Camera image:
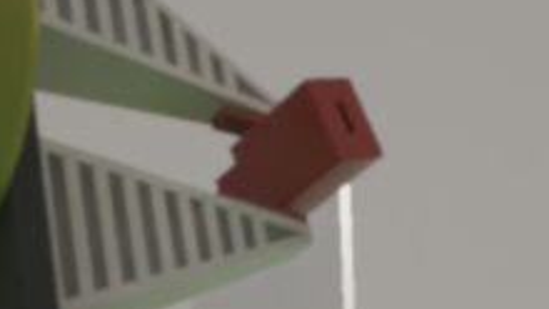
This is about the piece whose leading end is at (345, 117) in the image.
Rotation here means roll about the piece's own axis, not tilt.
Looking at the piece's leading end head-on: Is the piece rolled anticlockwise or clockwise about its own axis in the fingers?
Anticlockwise
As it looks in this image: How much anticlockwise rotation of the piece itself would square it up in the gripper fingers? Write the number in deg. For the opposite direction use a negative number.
-18.5
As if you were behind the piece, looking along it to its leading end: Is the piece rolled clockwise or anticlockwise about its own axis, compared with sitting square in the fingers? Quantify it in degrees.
18.5° clockwise
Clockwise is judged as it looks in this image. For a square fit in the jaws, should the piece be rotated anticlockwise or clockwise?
Clockwise
